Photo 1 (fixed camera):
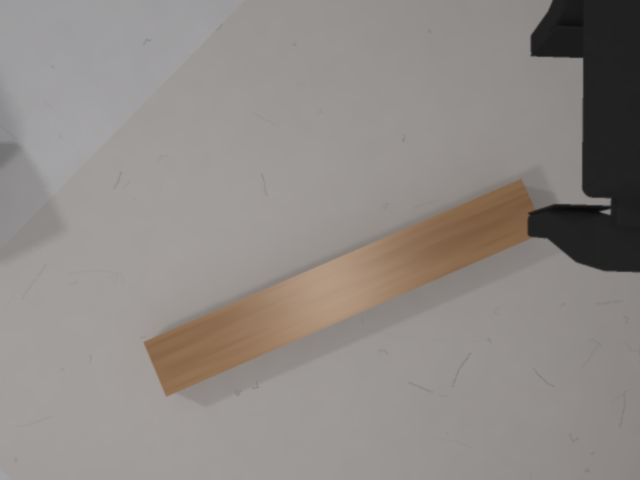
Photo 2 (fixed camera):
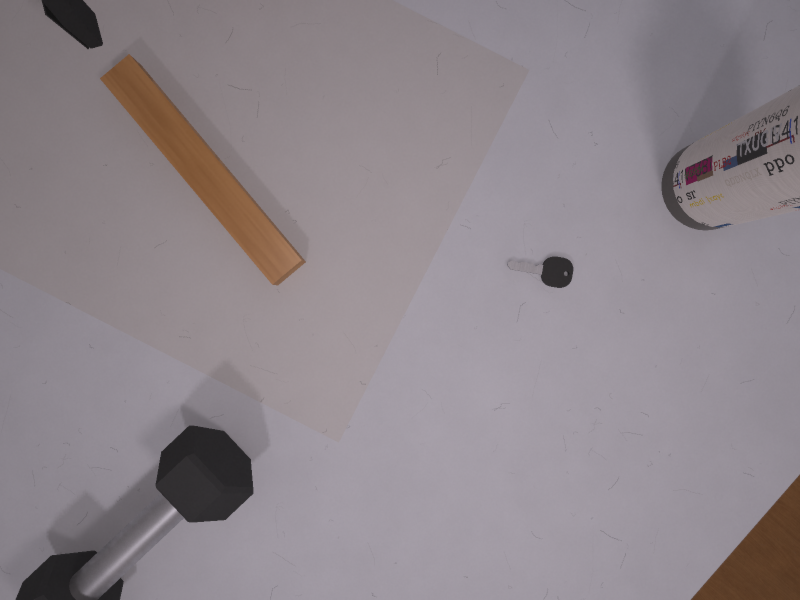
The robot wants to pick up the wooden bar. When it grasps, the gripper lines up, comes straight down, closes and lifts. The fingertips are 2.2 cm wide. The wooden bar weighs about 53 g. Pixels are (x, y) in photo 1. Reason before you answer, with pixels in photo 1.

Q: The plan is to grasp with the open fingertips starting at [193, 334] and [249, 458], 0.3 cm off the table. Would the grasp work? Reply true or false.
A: Way in: a finger hits the wooden bar at [168, 345].
Answer: false
